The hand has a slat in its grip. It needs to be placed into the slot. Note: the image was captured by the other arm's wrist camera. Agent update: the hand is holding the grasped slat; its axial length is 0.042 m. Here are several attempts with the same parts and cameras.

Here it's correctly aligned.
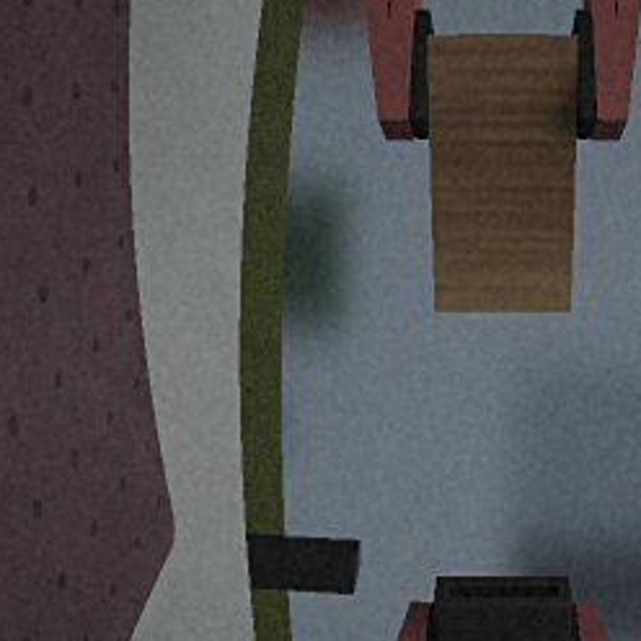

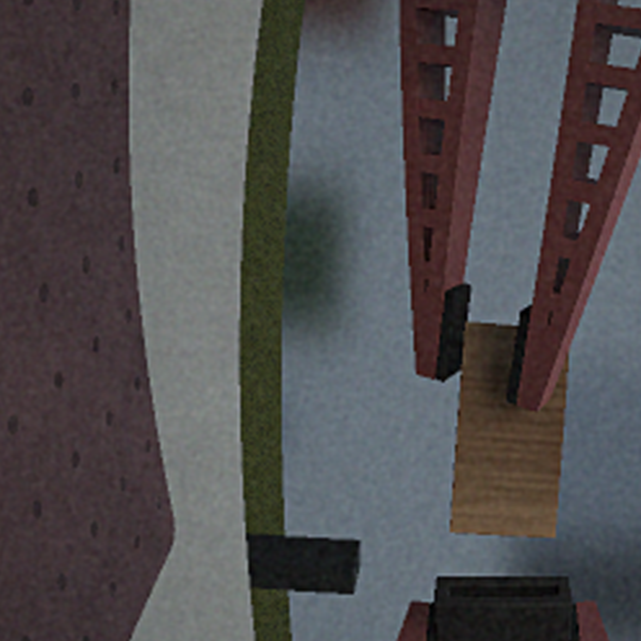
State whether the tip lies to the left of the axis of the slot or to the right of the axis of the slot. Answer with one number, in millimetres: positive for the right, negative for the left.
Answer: 0
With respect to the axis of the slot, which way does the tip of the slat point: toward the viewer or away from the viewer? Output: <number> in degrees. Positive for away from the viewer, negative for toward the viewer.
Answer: -28

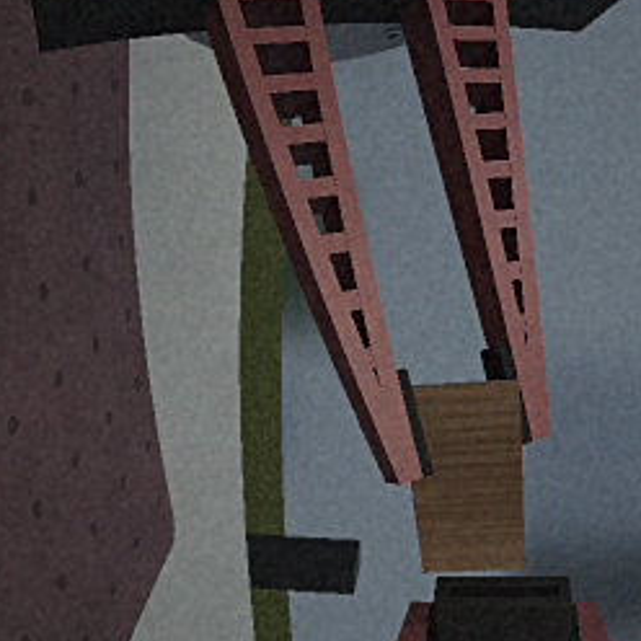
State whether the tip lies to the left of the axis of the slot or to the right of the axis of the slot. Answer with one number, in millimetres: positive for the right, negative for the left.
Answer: -6
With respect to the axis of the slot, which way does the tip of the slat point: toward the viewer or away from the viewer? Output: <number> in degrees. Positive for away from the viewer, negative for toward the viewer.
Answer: -1

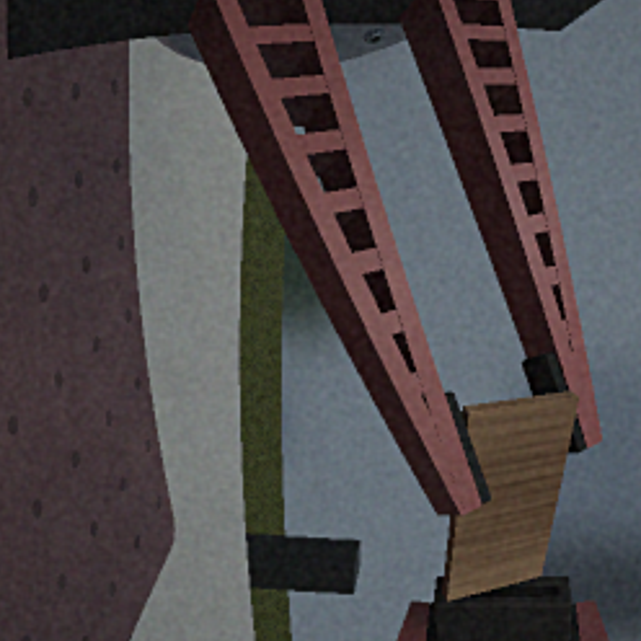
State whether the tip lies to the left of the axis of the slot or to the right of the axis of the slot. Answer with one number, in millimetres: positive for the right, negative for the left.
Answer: -2
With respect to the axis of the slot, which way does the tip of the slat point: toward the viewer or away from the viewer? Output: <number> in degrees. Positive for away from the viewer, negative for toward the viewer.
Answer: 0

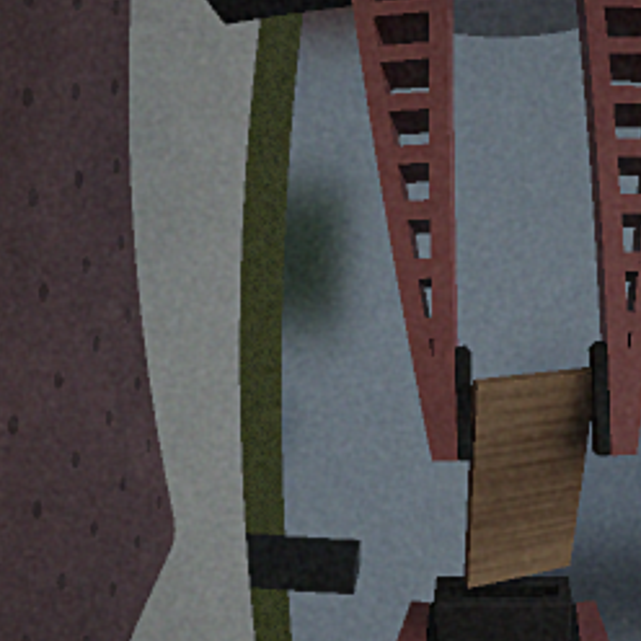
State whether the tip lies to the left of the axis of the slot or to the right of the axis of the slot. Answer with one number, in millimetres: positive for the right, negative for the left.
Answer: +3
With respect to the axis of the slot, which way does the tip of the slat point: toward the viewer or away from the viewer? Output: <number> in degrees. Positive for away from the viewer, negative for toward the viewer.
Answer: -1

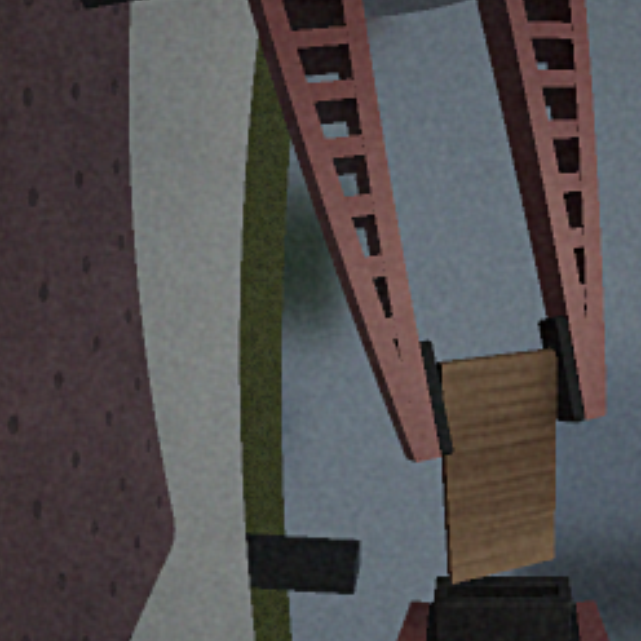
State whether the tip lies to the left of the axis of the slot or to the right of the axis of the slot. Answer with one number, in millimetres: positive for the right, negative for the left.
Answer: 0
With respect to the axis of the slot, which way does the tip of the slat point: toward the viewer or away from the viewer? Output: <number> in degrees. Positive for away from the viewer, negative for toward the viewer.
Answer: -10

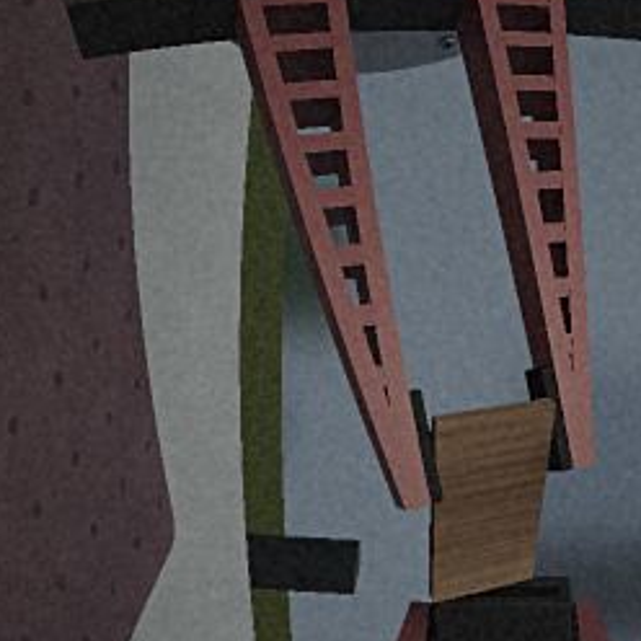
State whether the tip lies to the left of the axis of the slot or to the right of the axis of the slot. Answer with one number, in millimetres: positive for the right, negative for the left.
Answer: -4
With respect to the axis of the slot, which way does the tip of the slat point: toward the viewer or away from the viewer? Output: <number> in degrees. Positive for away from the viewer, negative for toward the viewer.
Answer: +3

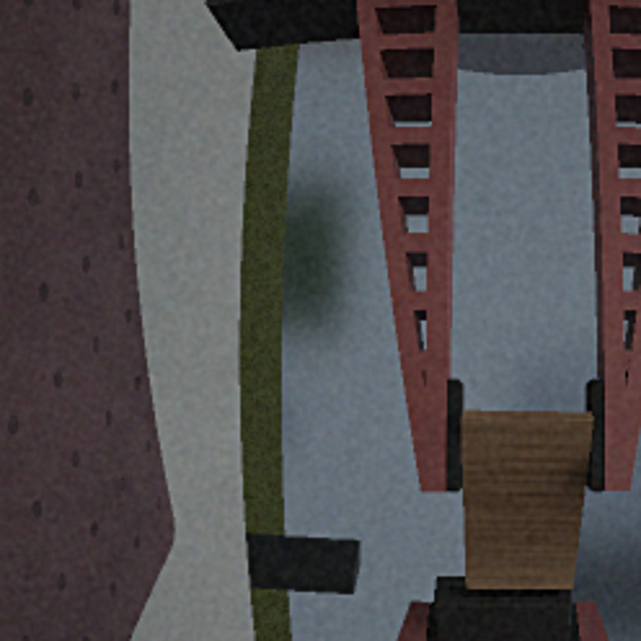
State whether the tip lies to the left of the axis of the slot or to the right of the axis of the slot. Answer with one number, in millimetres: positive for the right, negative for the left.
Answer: +3
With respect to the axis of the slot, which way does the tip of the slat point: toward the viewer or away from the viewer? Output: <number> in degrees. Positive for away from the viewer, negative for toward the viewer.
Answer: +7
